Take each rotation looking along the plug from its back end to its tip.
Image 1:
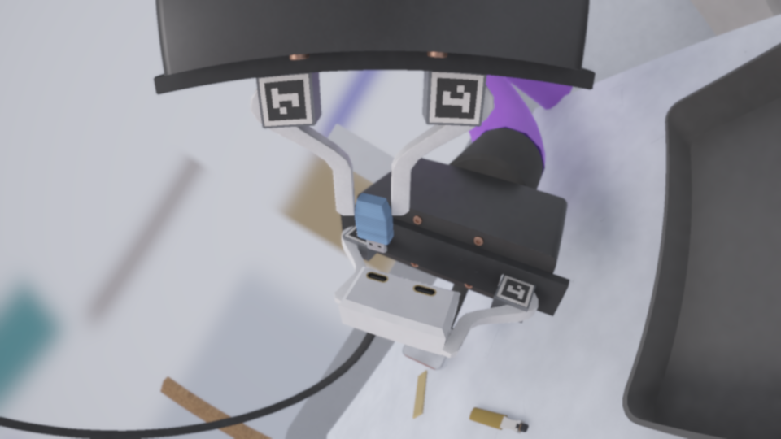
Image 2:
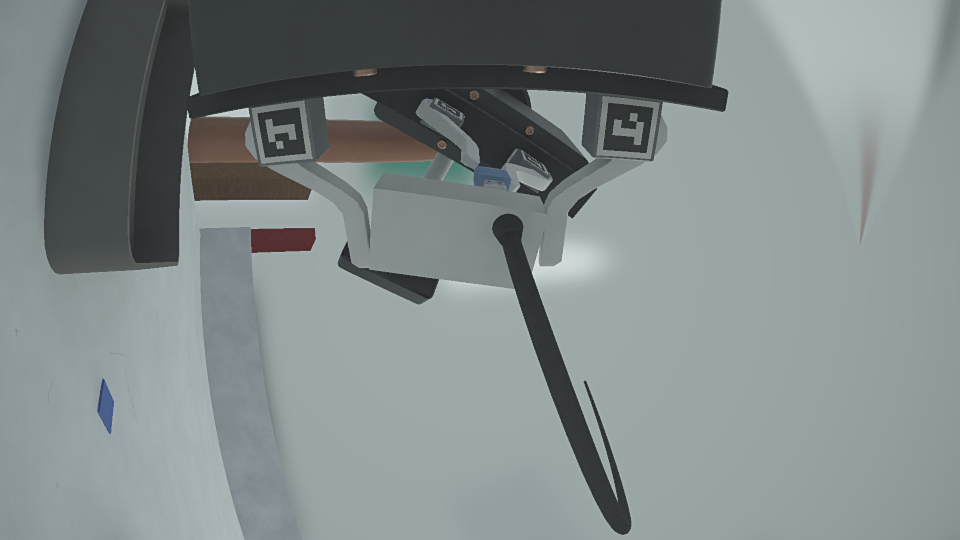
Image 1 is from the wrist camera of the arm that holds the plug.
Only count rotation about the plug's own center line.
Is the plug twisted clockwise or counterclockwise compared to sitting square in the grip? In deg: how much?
Clockwise, 24 degrees
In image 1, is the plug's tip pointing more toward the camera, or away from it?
Away
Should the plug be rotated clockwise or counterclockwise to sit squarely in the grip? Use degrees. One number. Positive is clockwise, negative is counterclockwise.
-24
